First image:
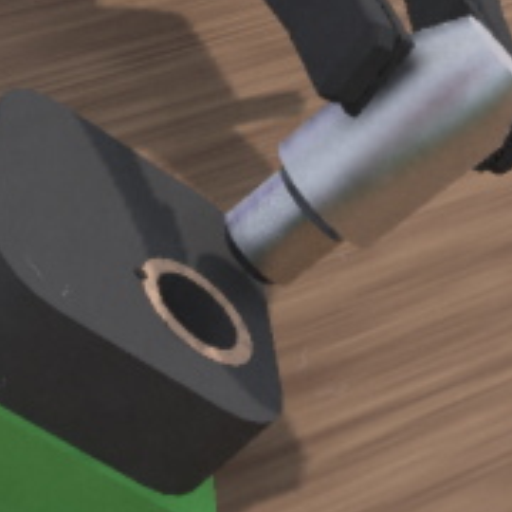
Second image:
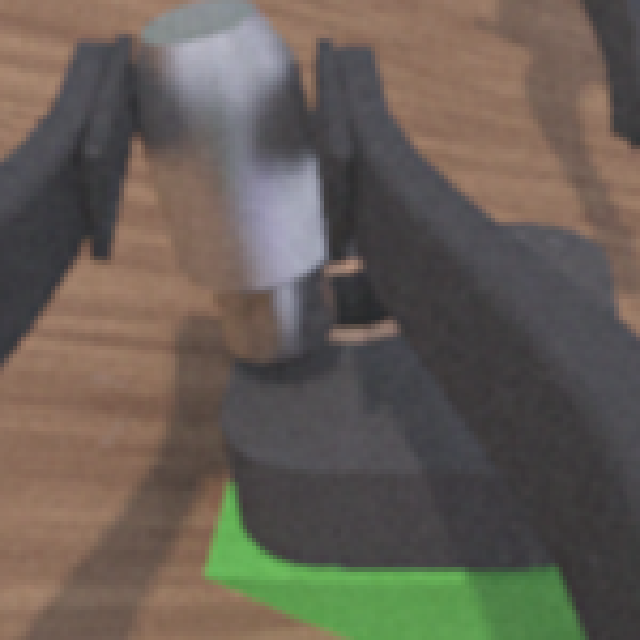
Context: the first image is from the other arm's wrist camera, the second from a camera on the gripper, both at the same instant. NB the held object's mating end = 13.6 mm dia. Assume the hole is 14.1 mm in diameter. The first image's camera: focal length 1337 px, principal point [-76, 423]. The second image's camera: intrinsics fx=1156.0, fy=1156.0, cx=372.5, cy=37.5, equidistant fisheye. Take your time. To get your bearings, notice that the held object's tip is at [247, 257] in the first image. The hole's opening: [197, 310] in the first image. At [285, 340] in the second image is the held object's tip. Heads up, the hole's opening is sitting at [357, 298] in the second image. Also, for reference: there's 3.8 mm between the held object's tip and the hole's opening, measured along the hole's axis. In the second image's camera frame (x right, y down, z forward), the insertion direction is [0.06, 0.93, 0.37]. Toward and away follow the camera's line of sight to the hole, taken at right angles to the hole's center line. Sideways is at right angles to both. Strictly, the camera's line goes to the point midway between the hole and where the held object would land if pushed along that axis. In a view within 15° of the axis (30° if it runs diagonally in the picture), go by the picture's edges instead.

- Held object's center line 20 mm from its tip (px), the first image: [359, 166]
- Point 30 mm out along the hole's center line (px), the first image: [358, 150]
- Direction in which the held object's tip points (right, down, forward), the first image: [-0.64, 0.56, 0.53]
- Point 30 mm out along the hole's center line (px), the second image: [340, 92]
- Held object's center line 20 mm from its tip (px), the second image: [245, 200]
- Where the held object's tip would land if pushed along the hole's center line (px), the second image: [288, 365]
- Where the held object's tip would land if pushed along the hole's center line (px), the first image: [229, 275]
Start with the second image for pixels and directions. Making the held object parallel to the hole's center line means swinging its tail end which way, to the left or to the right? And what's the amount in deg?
Right, 7°
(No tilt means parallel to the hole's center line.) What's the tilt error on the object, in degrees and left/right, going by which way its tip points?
7° right
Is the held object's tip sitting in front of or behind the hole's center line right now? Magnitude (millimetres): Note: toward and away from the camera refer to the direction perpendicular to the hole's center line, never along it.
In front, 13 mm
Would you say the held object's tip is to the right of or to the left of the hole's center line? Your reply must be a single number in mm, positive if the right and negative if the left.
-10
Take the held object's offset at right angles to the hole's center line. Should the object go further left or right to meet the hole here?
right
